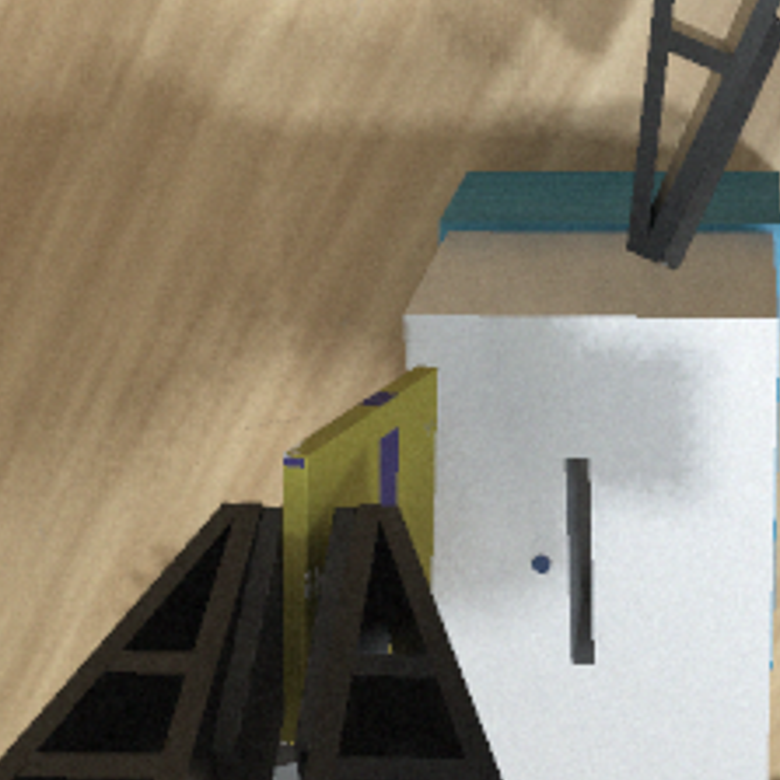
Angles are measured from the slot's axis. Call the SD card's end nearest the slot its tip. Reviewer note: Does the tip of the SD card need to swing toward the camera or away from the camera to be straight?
The tip needs to swing 7° toward the camera.

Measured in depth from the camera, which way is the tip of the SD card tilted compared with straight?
Away from the camera

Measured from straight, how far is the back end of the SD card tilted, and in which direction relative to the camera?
7°, toward the camera

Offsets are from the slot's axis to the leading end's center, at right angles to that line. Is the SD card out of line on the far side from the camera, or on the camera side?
On the camera side, 9 mm.

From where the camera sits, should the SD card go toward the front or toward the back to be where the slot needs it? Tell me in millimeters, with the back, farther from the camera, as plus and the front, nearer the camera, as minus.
+9 mm

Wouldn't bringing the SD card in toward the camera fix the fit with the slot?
No

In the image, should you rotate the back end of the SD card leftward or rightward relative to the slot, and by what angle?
Rightward, 10°

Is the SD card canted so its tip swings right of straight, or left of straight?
Right

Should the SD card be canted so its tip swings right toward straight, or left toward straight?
Left

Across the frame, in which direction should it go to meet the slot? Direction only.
right

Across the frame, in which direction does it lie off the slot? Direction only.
left

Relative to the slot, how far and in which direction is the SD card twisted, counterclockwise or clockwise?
It's twisted 2° clockwise.

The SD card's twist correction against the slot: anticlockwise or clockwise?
The twist correction is anticlockwise.
